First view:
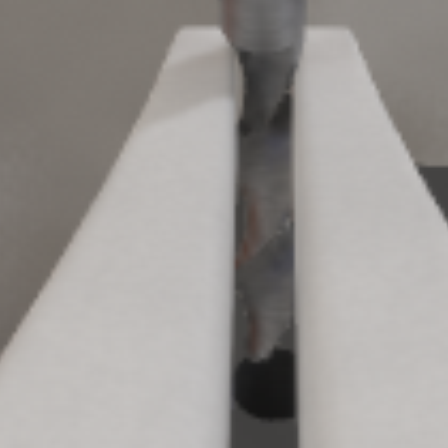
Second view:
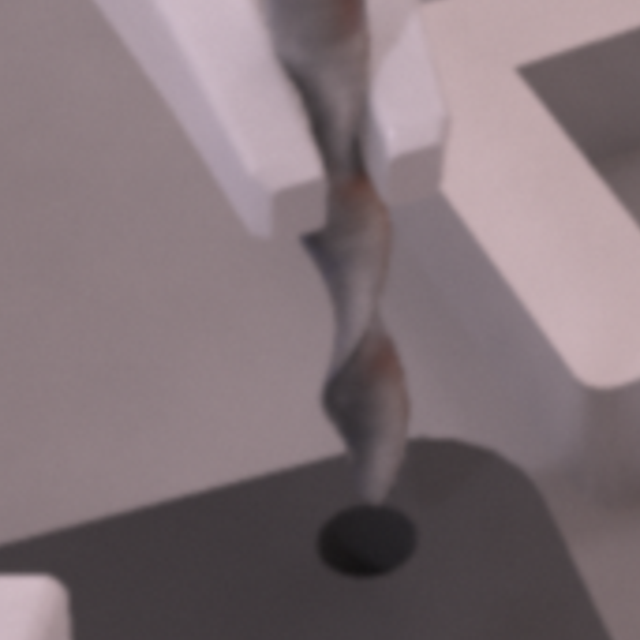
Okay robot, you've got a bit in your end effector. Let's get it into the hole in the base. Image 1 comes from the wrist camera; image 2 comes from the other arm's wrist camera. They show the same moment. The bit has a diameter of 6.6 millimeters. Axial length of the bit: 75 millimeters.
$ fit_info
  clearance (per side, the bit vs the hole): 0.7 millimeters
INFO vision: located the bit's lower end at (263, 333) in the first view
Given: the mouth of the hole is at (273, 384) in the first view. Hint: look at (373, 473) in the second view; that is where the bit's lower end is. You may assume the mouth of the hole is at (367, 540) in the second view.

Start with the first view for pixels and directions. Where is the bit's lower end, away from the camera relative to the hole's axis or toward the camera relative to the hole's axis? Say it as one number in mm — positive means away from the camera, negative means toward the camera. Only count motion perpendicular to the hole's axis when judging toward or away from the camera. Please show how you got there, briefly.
The first view: lower end at (263, 333), hole at (273, 384)
The second view: lower end at (373, 473), hole at (367, 540)
Let g be the gap along the axis, d the offset away from the first view's camera, and s the offset to the right in the first view
s ≈ -1.0 mm
In the first view it looks 4.5 mm out along the axis: 0.53 g + 0.85 d = 4.5
In the second view it looks 4.9 mm out along the axis: 0.69 g - 0.7 d - 0.18 s = 4.9
Solving: g = 7.5 mm, d = 0.6 mm
=> 0.6
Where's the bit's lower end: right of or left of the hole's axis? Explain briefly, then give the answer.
Lower end at (263, 333), hole at (273, 384)
Gap along the axis ≈ 7.5 mm
Pushed straight in, it lands at (263, 378)
Its miss has a component of 10.5 px left
Scale that way ≈ 10.7 px/mm
Offset = 10.5 / 10.7 = 1.0 mm
=> Left
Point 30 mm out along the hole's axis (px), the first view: (275, 186)
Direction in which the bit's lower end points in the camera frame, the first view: [0.00, 0.69, 0.73]
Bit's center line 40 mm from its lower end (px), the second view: (320, 40)
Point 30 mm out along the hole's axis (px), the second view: (328, 243)
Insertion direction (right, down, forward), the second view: [0.06, 0.69, 0.72]
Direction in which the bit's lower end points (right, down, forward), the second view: [0.06, 0.69, 0.72]
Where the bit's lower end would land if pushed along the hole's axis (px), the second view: (381, 542)
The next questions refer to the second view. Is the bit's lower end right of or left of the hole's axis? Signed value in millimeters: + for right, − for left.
1.1
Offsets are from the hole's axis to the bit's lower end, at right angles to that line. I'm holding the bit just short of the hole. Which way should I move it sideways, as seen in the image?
Left.
